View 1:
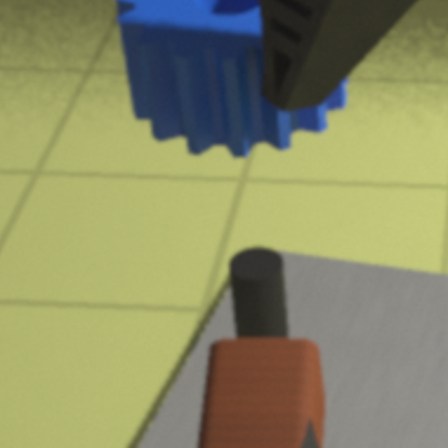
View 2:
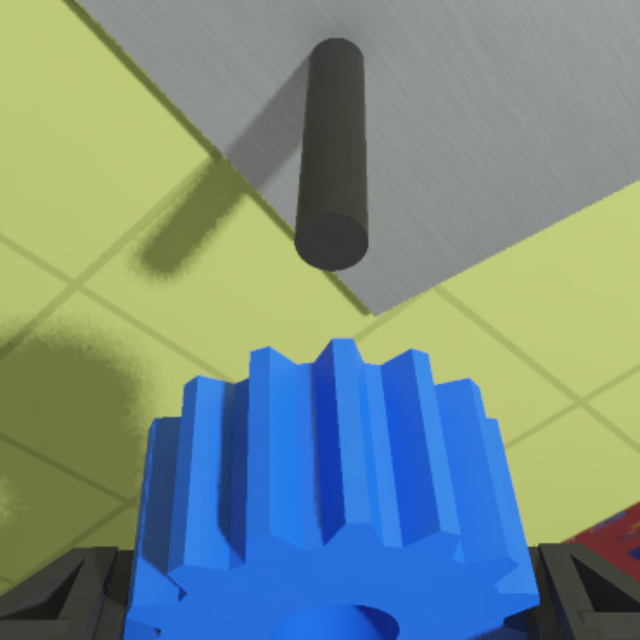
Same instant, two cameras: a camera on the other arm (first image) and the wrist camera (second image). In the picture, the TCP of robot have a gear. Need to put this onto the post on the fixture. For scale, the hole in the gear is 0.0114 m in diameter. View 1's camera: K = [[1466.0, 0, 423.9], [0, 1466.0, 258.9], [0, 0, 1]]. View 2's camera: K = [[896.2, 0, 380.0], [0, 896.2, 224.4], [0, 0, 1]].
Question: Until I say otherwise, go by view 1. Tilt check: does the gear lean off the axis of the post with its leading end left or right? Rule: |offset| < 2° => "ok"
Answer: ok
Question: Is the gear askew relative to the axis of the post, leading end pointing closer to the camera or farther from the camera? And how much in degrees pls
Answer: 5° farther
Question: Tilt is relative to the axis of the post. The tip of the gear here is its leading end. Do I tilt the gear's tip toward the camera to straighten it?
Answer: Yes.
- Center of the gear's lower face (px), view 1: [240, 91]
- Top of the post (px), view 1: [255, 262]
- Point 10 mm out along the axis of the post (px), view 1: [251, 217]
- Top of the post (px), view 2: [331, 242]
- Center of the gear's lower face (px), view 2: [324, 457]
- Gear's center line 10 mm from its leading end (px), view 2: [330, 546]
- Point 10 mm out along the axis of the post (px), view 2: [330, 292]
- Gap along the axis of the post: 35.6 mm
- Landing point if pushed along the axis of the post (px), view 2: [331, 243]
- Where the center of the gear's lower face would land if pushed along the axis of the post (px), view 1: [255, 262]
